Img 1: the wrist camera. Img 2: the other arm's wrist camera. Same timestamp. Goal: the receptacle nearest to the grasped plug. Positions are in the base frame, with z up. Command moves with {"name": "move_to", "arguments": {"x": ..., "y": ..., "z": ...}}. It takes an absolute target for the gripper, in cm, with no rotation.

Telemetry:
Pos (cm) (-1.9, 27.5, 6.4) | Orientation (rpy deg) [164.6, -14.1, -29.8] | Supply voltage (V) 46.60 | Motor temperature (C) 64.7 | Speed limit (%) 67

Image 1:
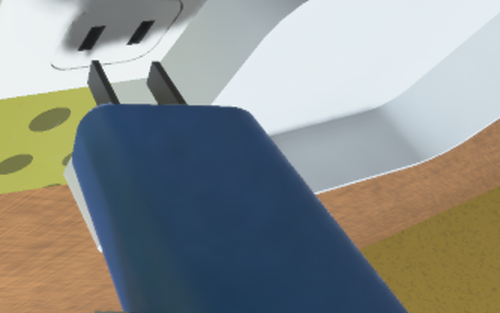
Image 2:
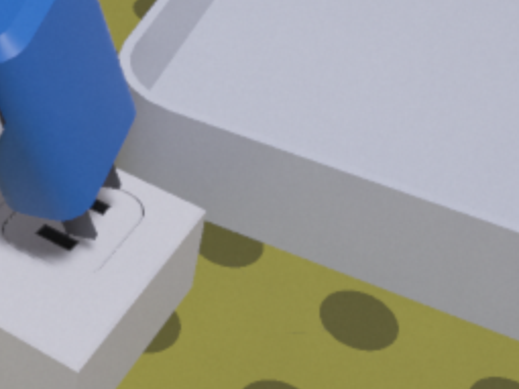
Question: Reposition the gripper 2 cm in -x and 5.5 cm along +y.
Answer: {"name": "move_to", "arguments": {"x": -3.9, "y": 33.0, "z": 6.4}}
